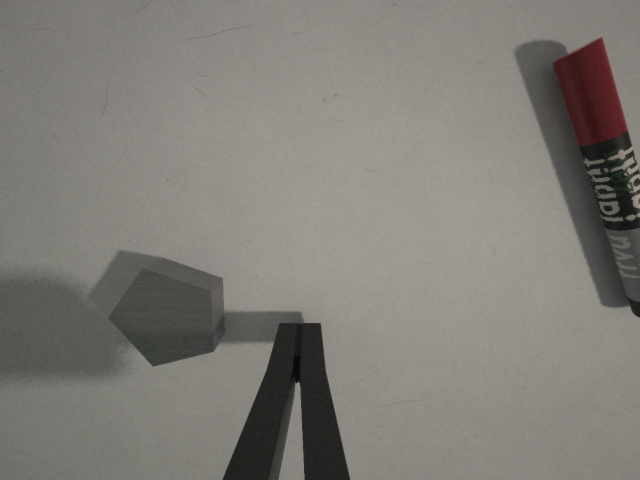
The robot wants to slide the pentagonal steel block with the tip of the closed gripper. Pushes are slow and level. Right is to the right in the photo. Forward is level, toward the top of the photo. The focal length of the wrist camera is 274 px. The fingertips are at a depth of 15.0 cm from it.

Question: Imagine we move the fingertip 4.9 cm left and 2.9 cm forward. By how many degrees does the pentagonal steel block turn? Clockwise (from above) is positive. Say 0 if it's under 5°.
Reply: -13
